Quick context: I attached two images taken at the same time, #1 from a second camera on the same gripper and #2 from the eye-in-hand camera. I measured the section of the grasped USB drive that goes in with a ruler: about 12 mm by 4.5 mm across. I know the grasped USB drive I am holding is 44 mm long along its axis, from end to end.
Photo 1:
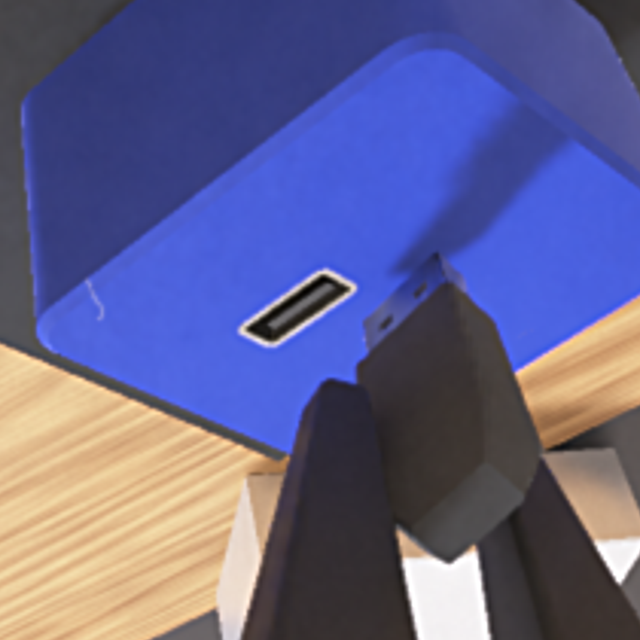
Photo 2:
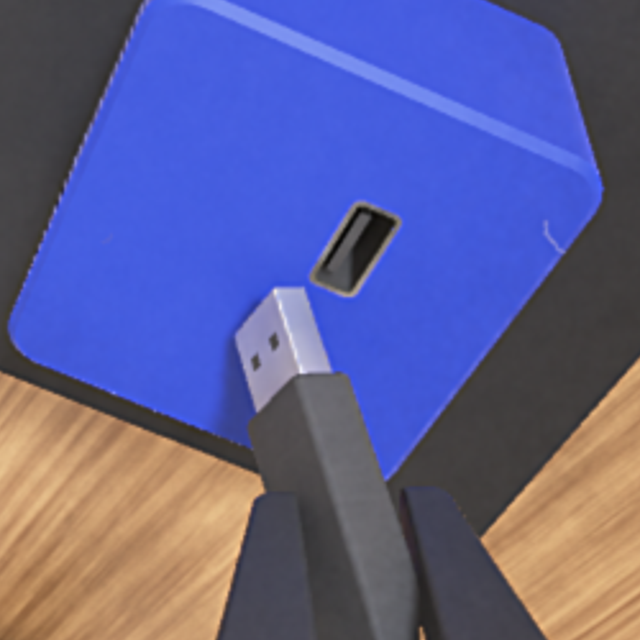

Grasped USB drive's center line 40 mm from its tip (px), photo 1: (460, 488)
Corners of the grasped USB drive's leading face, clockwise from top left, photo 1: (360, 321), (436, 249), (464, 276), (389, 347)
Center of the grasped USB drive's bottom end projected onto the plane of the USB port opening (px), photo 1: (405, 276)
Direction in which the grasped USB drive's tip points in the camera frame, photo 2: [-0.23, -0.81, 0.53]
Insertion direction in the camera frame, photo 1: [-0.15, -0.67, 0.73]
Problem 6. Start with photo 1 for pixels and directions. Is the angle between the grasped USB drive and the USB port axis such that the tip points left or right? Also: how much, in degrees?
Right, 3 degrees
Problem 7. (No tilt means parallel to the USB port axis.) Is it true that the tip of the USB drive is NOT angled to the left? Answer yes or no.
yes
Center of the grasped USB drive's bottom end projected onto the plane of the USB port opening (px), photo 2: (270, 295)
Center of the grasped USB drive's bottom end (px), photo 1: (412, 299)
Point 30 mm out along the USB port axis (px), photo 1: (355, 553)
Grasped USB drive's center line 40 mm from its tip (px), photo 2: (369, 635)
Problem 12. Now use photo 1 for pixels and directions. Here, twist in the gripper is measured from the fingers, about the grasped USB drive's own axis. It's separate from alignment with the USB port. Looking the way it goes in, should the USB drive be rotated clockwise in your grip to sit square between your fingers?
No
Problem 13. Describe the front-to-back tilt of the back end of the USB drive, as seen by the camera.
Leaning toward the camera
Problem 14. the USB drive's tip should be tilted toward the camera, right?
yes
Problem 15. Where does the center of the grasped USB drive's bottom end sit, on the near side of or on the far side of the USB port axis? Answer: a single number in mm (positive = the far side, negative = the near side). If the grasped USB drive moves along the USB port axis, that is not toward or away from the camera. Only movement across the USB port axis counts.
-1
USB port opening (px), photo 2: (354, 250)
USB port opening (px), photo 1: (297, 309)
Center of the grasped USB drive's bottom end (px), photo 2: (268, 311)
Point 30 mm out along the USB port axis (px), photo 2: (350, 422)
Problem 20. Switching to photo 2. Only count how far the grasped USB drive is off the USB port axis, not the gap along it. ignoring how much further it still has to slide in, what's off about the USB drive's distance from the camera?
it's too far
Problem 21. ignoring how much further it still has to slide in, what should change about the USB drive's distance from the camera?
make it closer
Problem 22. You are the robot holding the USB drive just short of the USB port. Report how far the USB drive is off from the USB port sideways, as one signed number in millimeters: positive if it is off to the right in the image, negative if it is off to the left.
-10 mm
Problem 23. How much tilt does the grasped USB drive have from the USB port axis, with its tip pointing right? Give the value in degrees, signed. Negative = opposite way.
-21
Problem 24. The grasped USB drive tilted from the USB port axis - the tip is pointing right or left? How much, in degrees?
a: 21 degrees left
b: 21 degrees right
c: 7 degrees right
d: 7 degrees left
a
